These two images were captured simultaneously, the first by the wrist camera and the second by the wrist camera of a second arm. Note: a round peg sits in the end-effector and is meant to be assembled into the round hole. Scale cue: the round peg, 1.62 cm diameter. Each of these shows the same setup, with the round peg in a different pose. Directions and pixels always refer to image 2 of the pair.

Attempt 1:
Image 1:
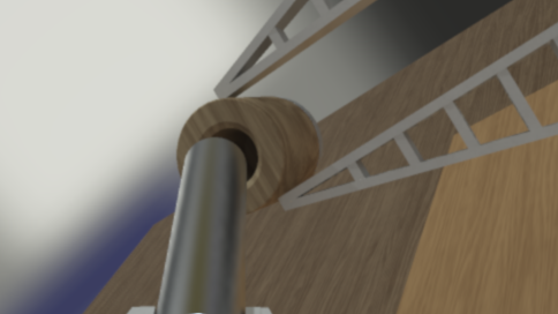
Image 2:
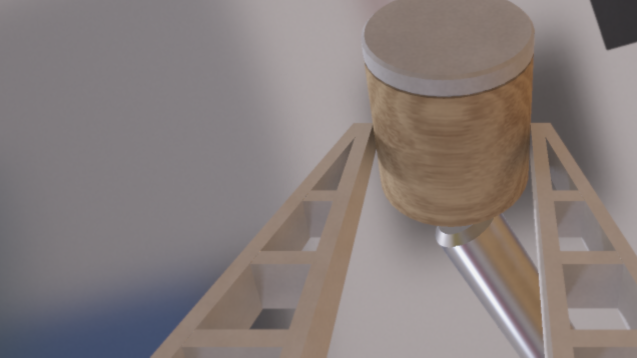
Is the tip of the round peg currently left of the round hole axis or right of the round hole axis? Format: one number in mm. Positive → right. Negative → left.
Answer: 1.1
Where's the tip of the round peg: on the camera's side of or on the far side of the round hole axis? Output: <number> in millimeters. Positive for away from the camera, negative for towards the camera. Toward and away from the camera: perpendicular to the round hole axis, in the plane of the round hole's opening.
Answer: -1.5
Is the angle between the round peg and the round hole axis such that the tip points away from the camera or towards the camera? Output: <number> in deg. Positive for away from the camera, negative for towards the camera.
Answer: 10

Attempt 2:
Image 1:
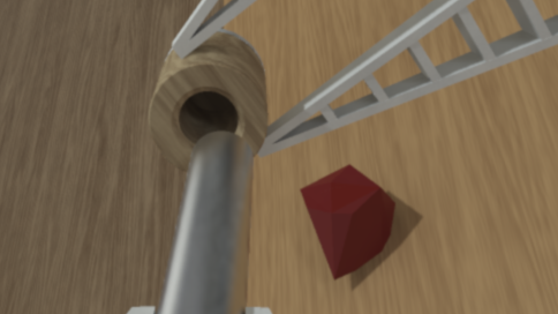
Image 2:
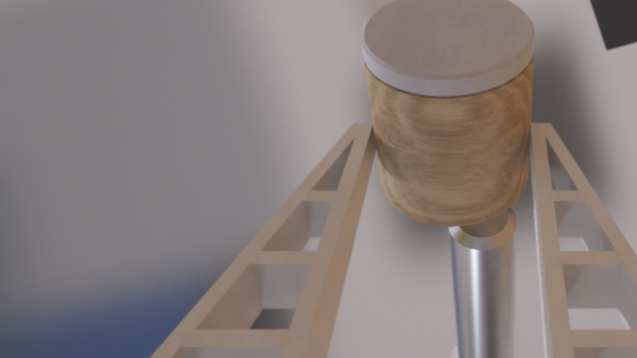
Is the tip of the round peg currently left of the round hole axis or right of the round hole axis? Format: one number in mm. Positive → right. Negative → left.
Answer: 6.0
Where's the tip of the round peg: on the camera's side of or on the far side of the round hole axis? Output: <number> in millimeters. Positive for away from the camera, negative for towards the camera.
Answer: -1.2
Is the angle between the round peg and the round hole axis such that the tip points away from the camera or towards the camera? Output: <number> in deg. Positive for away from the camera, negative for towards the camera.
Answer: -2
